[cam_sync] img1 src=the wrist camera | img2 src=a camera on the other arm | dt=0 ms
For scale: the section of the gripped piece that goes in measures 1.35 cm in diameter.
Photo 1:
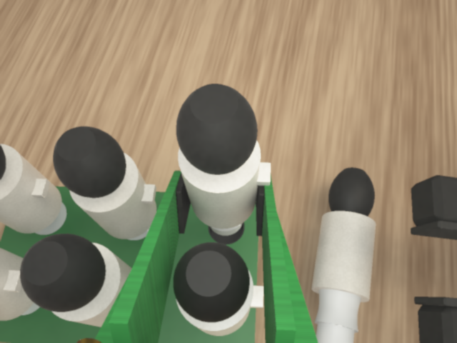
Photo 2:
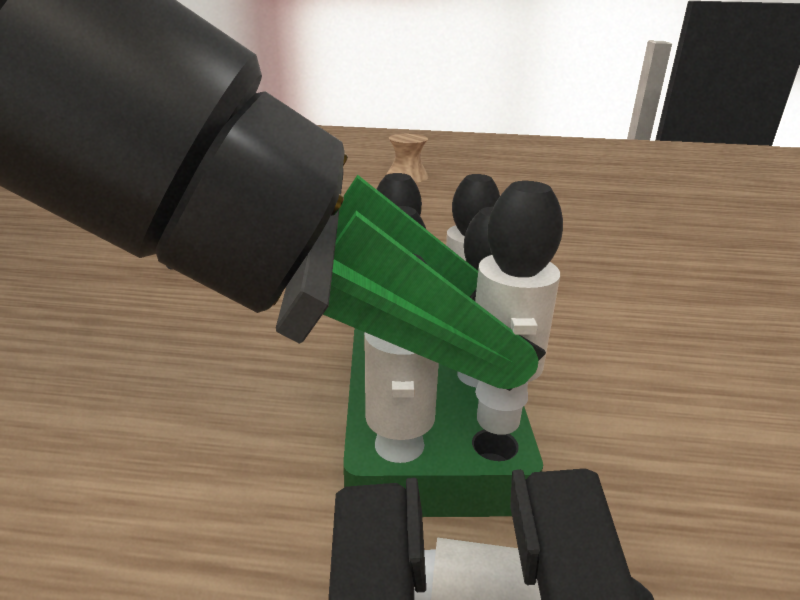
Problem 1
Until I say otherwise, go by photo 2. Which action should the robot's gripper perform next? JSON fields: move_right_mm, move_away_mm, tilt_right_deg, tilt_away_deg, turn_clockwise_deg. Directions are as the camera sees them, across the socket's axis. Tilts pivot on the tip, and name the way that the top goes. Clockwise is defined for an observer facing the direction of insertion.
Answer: {"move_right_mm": 0.1, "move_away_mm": 0.0, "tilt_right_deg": 0, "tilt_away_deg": 0, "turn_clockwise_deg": 0}
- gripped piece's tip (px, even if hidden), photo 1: (225, 219)
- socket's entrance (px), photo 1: (226, 226)
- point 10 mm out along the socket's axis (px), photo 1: (225, 218)
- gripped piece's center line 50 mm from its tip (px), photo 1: (219, 159)
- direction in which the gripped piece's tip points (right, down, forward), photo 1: [0.02, 0.42, 0.91]
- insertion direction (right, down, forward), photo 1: [0.02, 0.42, 0.91]
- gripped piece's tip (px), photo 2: (498, 420)
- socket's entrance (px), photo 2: (495, 444)
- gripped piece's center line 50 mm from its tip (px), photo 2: (517, 279)
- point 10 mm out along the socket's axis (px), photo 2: (498, 420)
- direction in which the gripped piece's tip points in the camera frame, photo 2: [-0.02, 0.88, 0.48]
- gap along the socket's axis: 10.0 mm
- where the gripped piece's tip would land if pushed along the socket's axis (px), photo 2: (494, 444)
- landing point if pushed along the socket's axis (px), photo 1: (226, 226)
